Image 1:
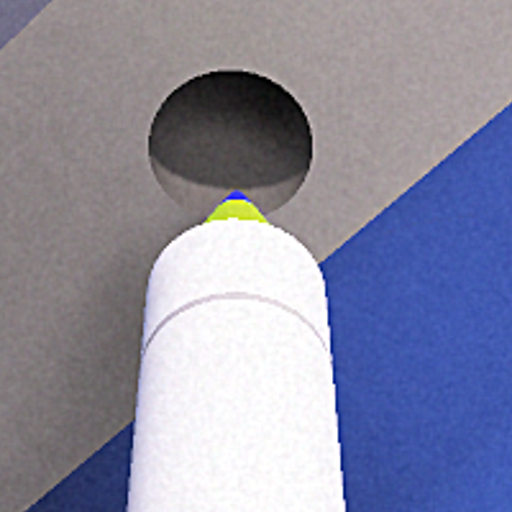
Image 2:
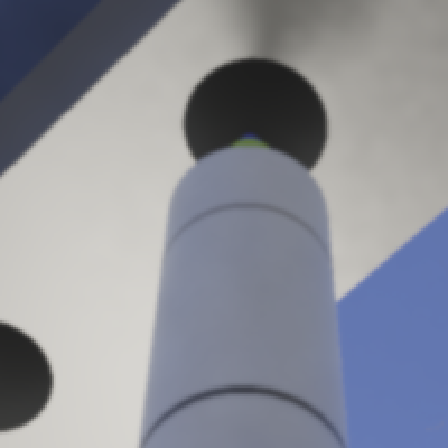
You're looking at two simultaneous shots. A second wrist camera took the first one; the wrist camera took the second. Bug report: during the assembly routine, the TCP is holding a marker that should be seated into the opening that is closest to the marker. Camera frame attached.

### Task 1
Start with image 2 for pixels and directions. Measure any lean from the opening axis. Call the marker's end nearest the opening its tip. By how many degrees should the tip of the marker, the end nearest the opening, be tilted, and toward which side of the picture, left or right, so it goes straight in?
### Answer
2° to the right
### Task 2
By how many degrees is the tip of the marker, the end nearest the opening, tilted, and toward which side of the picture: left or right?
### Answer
2° to the left
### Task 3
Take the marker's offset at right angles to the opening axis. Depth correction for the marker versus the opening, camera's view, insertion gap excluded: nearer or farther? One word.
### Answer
farther
